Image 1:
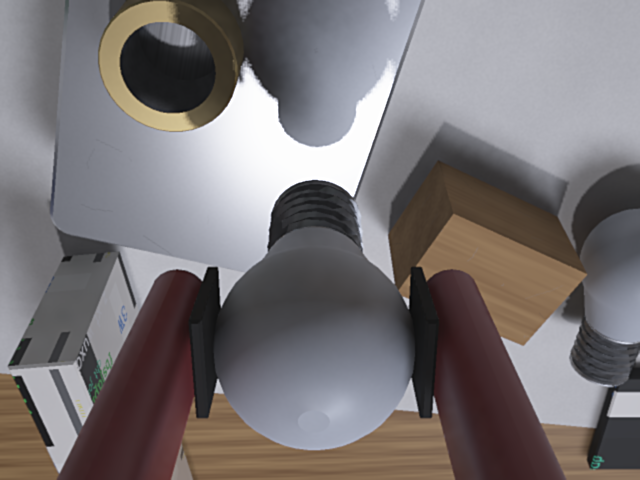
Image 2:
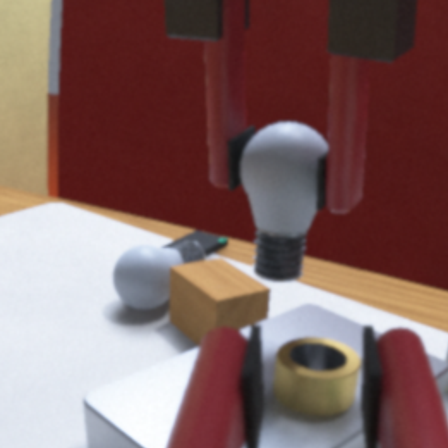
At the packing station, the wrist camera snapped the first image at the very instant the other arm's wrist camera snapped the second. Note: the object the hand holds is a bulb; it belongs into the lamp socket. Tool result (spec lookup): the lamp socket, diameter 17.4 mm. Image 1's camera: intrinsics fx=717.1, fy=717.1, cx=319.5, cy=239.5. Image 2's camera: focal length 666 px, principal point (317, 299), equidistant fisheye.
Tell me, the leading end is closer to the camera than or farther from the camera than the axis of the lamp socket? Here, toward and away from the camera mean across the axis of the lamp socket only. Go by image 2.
Farther
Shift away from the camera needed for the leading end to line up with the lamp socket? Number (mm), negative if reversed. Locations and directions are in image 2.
-32.7
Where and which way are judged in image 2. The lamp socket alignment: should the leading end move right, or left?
Right
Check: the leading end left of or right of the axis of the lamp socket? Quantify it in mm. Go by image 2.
Left, 15.6 mm
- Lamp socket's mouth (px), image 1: (167, 69)
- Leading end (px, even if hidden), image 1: (315, 216)
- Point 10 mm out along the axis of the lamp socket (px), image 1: (157, 90)
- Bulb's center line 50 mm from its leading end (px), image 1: (313, 420)
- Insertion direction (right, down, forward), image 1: [0.00, -0.56, 0.83]
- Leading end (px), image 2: (277, 273)
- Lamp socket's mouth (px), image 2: (318, 356)
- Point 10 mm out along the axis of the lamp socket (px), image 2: (322, 326)
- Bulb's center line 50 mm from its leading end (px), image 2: (291, 124)
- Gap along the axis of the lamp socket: 11.5 mm
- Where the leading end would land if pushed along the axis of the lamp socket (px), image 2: (274, 305)
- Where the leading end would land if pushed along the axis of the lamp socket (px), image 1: (316, 185)
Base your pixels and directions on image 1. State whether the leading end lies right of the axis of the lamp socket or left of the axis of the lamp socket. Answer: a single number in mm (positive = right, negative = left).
31.8
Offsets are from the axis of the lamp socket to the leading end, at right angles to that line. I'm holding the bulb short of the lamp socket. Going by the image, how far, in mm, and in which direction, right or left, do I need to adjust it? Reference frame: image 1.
31.8 mm, left
